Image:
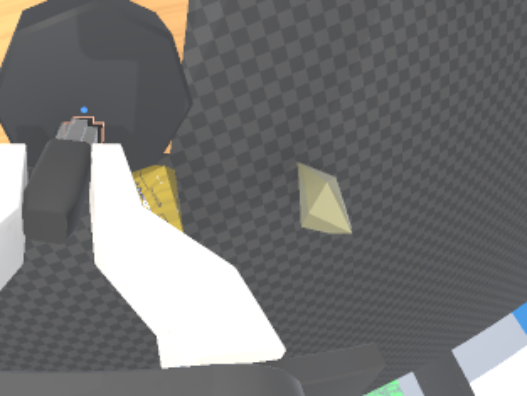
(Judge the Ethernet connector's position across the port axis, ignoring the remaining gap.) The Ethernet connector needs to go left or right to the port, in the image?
Right
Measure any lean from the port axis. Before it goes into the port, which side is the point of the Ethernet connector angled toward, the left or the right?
It's angled toward the right.
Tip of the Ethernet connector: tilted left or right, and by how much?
Right by 13°
